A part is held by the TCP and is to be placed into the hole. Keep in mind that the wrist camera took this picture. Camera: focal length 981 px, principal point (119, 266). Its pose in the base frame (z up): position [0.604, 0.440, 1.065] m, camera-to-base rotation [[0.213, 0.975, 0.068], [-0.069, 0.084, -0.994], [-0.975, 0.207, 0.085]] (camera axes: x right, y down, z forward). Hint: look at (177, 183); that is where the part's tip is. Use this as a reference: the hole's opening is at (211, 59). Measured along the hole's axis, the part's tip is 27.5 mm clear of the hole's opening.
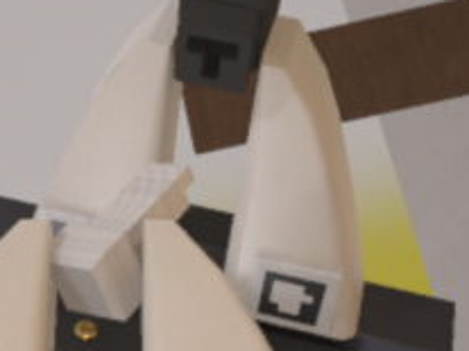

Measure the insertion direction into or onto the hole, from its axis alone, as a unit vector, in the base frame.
[-0.65, -0.65, -0.39]

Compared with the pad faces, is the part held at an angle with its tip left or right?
right

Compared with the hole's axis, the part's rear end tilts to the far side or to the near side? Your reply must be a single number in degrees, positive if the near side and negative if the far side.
1

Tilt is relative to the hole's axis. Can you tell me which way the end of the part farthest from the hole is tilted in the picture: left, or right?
Left

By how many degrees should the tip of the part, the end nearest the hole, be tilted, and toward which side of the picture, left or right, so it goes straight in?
18° to the left

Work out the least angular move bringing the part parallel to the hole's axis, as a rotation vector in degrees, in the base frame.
[-10, 14, -7]

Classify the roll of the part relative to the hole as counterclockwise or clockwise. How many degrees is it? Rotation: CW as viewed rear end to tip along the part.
counterclockwise, 26°

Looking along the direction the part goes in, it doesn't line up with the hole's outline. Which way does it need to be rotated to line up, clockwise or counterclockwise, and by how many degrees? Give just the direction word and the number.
clockwise 26

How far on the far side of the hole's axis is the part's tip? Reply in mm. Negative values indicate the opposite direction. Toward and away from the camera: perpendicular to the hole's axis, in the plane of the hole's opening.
0.0

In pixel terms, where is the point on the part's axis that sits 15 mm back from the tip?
(120, 244)

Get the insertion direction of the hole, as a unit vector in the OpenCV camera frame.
[0.28, -0.77, 0.57]

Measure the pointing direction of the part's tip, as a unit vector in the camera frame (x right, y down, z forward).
[0.56, -0.62, 0.55]

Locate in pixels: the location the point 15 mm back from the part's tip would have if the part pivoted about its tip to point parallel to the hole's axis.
(150, 260)

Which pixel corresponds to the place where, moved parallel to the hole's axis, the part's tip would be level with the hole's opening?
(219, 62)
